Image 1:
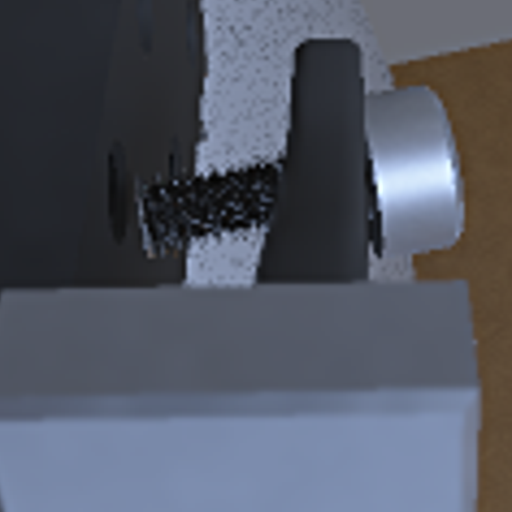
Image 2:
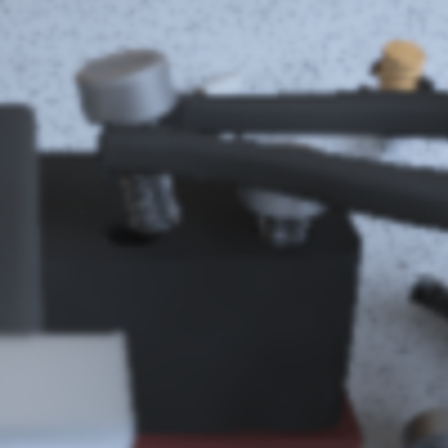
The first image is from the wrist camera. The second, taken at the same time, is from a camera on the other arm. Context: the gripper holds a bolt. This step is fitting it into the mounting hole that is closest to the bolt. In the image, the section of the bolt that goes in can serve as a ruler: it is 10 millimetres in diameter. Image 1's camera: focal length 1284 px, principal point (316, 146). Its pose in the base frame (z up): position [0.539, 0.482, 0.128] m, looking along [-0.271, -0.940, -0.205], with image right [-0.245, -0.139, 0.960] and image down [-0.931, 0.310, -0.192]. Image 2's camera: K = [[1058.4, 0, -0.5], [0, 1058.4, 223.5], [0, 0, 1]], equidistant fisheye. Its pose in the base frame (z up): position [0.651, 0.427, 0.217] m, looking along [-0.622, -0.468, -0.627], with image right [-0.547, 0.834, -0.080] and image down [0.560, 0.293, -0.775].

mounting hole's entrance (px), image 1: (118, 191)
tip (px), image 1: (140, 217)
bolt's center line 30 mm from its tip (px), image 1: (401, 171)
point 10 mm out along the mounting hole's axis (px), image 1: (204, 188)
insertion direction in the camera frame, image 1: [-1.00, 0.03, 0.04]
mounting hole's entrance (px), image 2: (130, 233)
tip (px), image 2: (155, 221)
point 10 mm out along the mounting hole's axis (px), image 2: (130, 190)
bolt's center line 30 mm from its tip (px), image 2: (125, 87)
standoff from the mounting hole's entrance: 3.2 mm
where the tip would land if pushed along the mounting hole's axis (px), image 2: (154, 235)
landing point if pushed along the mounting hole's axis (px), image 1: (111, 218)
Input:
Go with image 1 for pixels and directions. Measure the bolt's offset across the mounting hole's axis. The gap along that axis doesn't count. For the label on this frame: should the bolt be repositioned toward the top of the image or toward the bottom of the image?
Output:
Top
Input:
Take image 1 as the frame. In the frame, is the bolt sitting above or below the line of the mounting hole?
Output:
Below
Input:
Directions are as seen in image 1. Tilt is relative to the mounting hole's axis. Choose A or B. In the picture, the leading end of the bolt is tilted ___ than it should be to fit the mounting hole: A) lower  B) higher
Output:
A
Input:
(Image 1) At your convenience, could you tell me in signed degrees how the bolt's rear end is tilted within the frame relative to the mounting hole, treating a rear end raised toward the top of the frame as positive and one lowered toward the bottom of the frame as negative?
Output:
+8°
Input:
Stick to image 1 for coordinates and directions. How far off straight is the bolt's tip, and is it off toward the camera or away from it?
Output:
7°, toward the camera
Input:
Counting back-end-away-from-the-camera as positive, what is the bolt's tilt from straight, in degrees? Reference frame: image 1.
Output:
7 degrees
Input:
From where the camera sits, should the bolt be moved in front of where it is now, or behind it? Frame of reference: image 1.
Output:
behind
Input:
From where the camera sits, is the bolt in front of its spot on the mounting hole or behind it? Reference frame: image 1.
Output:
in front
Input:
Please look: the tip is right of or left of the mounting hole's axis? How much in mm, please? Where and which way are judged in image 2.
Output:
right, 5.1 mm
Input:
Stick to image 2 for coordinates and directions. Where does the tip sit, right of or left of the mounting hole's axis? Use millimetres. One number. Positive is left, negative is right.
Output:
-5.1
